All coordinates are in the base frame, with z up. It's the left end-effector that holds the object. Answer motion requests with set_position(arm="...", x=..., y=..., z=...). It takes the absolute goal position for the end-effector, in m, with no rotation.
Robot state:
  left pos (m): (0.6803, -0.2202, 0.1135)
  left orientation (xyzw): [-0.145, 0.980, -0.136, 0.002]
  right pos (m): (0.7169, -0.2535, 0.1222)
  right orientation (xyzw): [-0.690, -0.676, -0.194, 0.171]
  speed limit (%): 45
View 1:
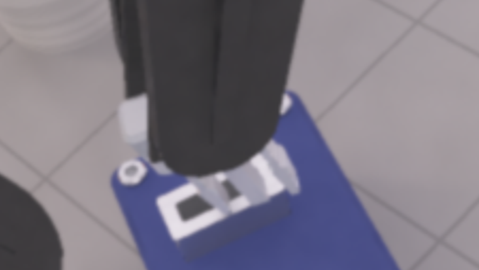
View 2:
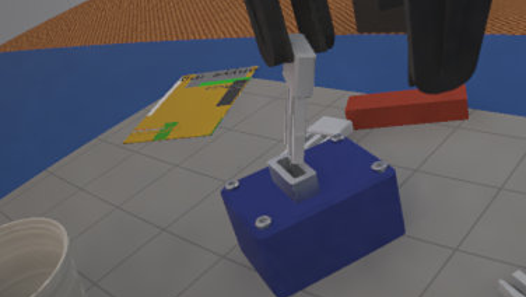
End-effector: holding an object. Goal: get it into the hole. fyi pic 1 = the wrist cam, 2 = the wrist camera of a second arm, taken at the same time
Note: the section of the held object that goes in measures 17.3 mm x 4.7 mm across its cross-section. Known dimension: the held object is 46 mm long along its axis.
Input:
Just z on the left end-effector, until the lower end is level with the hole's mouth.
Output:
set_position(arm="left", x=0.6803, y=-0.2202, z=0.1120)

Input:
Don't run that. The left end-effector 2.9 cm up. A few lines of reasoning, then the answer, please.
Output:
Now at (0.6803, -0.2202, 0.1135)
Move by (0.0000, 0.0000, 0.0290)
x: 0.6803 + 0.0000 = 0.6803
y: -0.2202 + 0.0000 = -0.2202
z: 0.1135 + 0.0290 = 0.1425
=> set_position(arm="left", x=0.6803, y=-0.2202, z=0.1425)
